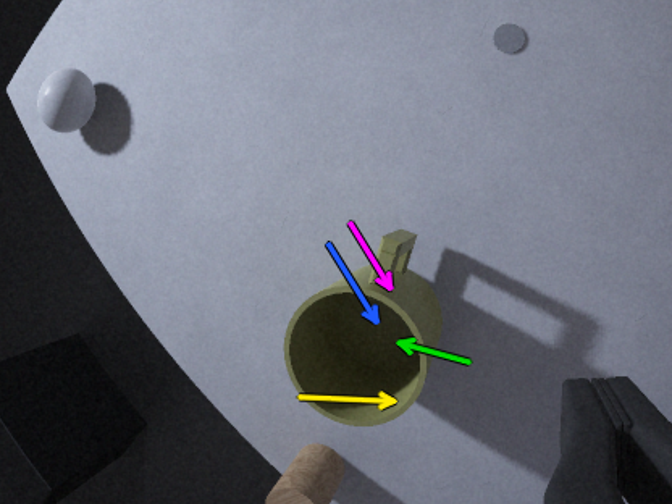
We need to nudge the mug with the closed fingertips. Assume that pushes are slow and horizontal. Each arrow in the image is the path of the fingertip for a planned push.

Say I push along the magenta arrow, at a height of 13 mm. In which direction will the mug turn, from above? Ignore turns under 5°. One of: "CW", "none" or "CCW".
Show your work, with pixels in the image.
The push goes from (350, 223) to (390, 287).
In the image, it goes mostly down.
The center of mass is at (376, 325). Projected to the push's height, it's at (384, 316).
The push's line passes right of the center of mass.
Pushing down, right of the center of mass, turns it clockwise.
Answer: CW
